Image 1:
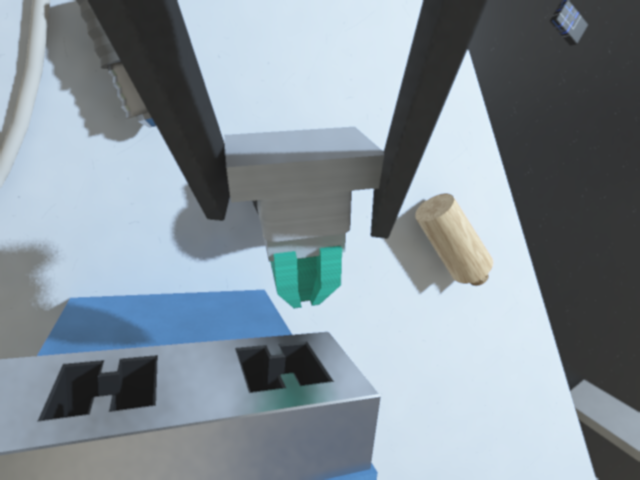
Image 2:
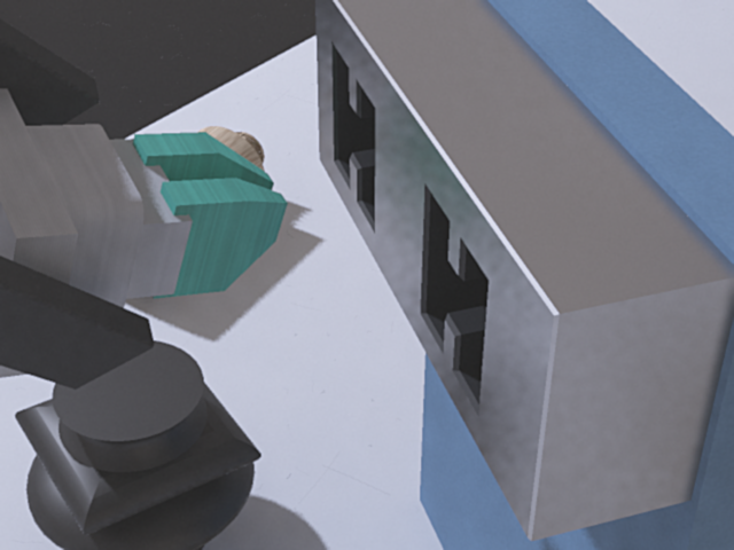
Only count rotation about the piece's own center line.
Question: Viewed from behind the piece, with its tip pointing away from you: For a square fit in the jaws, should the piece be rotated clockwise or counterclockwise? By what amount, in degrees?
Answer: 18 degrees clockwise
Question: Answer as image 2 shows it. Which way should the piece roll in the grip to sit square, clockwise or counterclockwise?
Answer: Clockwise
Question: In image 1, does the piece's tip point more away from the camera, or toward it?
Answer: Away
